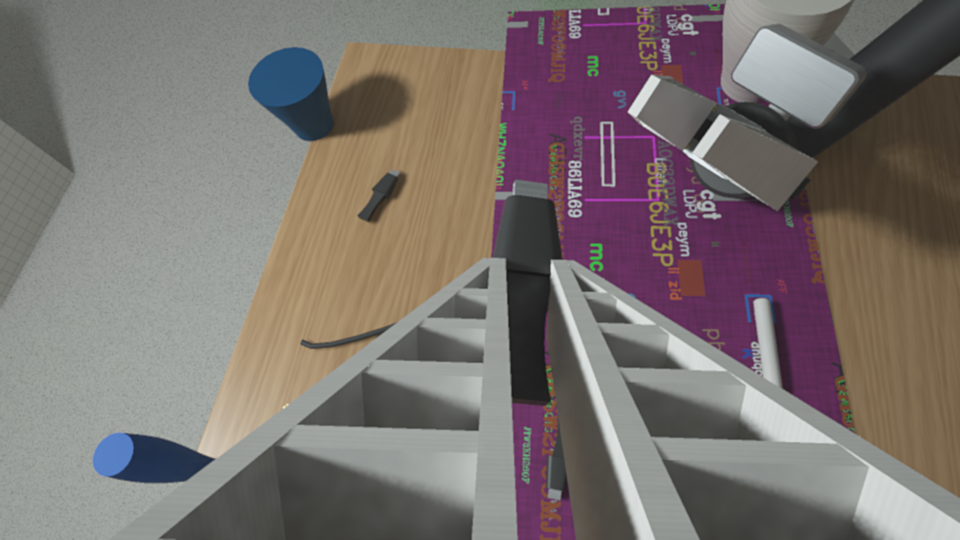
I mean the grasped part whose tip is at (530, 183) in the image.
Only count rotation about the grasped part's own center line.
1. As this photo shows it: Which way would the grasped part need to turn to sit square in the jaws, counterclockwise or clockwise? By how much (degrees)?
Counterclockwise, 9 degrees
